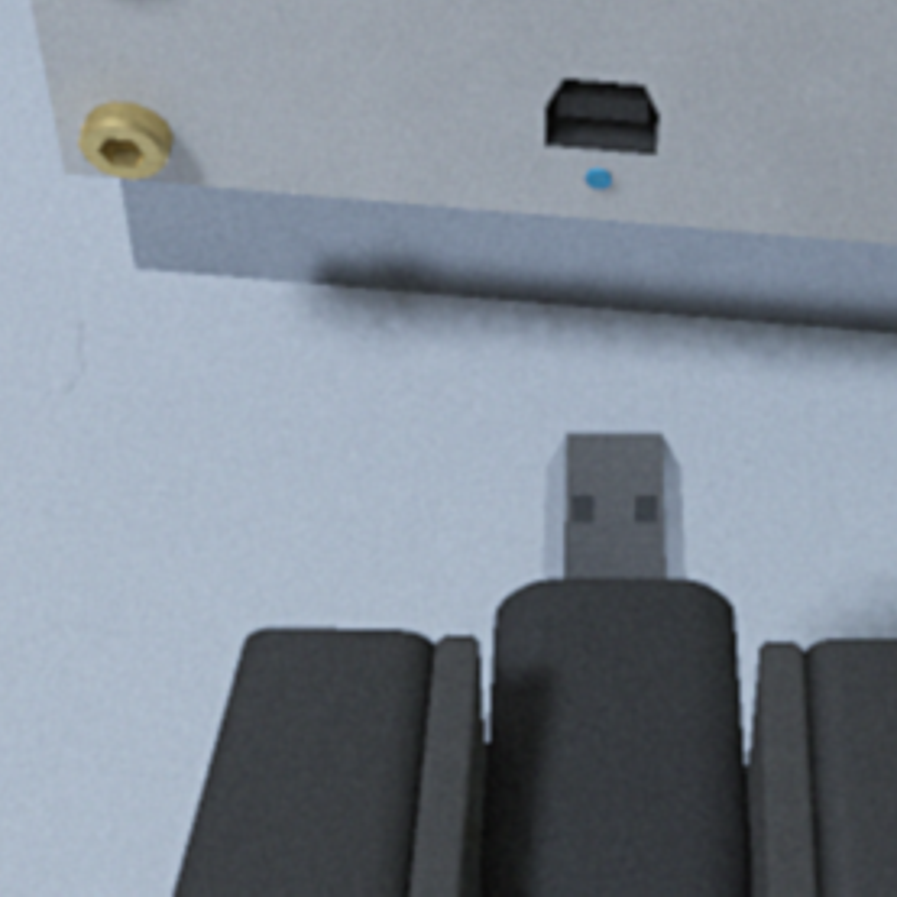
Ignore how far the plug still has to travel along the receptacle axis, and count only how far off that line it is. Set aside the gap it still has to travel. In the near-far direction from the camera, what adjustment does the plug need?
Move it farther from the camera.
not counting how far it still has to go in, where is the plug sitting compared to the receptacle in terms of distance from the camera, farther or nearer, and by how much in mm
nearer, 1.7 mm
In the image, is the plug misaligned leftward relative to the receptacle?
No
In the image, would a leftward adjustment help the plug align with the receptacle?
Yes
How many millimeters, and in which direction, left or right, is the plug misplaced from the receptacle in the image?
2.9 mm, right
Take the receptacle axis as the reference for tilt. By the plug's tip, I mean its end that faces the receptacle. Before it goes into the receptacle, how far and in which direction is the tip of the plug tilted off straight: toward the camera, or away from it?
9.6° away from the camera
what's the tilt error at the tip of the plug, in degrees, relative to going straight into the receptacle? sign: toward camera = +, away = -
-9.6°
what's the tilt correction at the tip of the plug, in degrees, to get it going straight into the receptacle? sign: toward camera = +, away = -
+9.6°
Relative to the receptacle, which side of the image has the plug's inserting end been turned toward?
Left
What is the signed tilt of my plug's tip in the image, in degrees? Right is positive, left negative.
-4.1°
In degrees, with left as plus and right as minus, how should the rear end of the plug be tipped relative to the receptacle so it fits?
+4.1°
